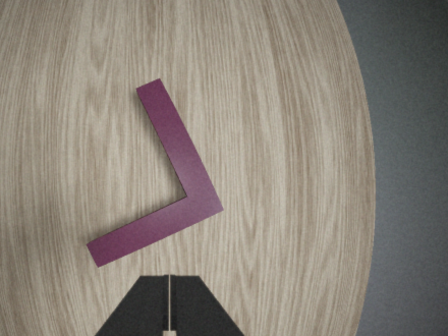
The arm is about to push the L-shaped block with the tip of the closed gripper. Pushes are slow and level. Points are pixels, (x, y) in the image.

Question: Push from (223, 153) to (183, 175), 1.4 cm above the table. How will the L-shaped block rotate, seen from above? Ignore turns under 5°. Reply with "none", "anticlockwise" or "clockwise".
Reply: none
